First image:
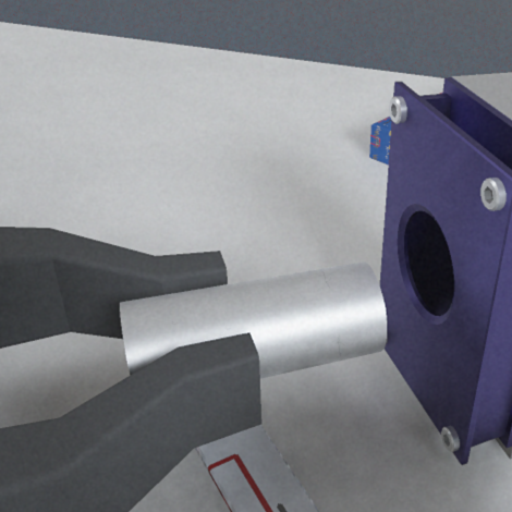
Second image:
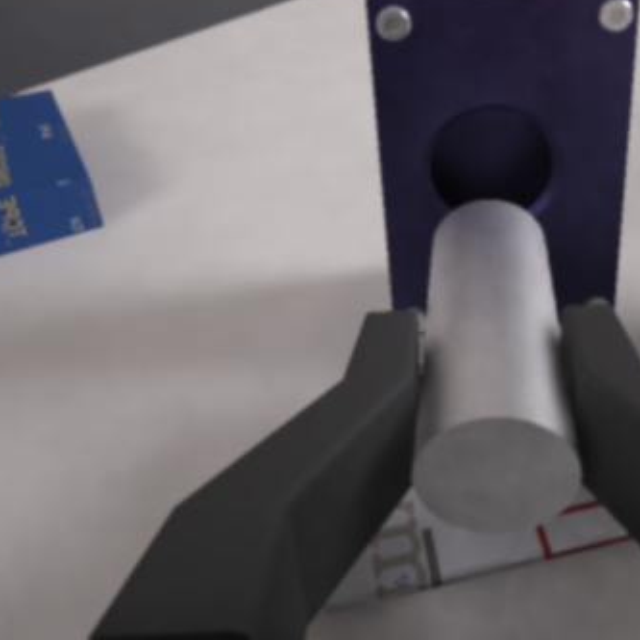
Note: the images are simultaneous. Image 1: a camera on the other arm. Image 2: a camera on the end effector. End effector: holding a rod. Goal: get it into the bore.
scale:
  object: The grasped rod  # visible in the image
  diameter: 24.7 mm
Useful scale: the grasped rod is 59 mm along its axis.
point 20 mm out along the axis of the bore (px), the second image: x=502, y=214
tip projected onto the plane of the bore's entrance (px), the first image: x=415, y=296
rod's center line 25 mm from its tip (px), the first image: x=277, y=325
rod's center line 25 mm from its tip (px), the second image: x=491, y=323
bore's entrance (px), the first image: x=423, y=264

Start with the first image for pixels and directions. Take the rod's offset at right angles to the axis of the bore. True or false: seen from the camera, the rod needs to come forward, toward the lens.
True
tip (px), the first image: x=371, y=306
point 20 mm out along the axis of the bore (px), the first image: x=353, y=279
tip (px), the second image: x=488, y=248

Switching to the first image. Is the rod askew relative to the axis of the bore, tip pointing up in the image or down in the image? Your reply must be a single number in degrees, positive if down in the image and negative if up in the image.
2

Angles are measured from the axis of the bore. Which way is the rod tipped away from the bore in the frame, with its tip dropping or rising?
dropping

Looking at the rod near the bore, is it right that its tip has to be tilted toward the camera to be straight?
No

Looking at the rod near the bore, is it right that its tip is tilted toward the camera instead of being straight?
Yes
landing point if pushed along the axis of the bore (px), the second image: x=483, y=217
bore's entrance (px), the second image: x=492, y=170
